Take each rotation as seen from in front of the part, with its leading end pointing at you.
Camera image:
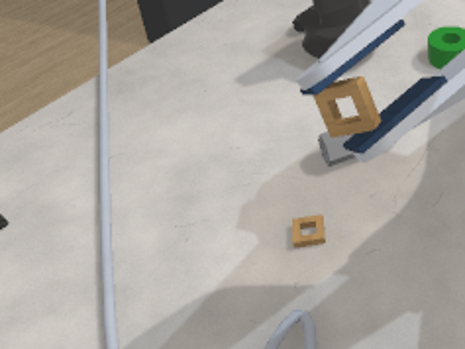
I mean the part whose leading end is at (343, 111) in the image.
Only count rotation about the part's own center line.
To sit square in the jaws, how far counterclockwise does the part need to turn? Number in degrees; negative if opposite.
18
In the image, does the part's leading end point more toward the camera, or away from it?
toward
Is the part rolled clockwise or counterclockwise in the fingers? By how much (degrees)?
18 degrees clockwise
